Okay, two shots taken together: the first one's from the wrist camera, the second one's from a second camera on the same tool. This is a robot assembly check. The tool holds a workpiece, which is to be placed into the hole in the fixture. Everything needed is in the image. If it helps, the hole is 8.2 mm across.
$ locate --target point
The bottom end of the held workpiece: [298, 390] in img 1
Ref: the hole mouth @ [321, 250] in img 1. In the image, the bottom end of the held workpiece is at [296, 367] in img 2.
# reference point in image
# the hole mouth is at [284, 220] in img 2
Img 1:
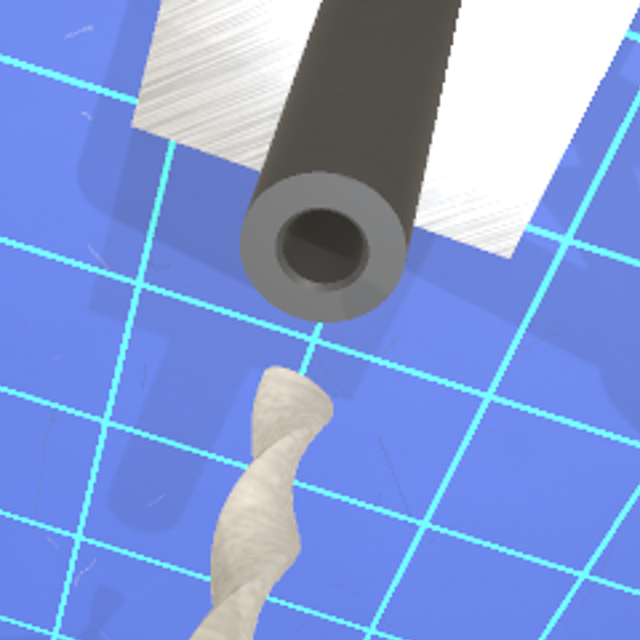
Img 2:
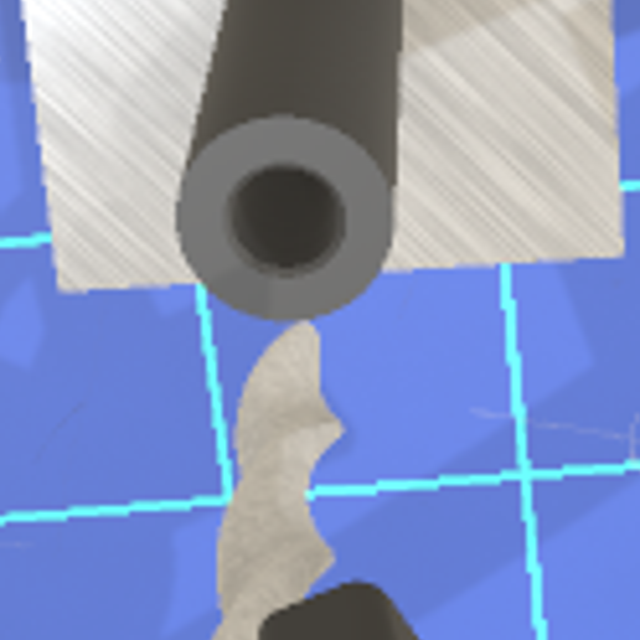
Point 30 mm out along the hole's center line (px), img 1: [268, 439]
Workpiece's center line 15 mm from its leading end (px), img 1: [268, 501]
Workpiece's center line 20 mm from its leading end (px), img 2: [281, 500]
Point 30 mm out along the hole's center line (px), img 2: [261, 384]
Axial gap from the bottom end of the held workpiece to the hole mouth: 24.8 mm
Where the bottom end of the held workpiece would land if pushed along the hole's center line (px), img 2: [311, 234]
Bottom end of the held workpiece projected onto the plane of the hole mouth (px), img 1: [339, 238]

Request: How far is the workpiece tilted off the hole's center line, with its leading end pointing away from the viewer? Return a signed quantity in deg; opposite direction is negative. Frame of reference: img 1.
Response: 0.0

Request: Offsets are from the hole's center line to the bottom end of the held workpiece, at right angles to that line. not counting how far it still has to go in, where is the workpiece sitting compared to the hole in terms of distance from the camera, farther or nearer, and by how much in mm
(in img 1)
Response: nearer, 1.8 mm

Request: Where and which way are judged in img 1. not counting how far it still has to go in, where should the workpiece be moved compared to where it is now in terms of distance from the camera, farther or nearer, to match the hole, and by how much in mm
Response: farther, 1.8 mm

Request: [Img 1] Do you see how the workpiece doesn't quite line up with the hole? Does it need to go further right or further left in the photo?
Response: It needs to go further left.
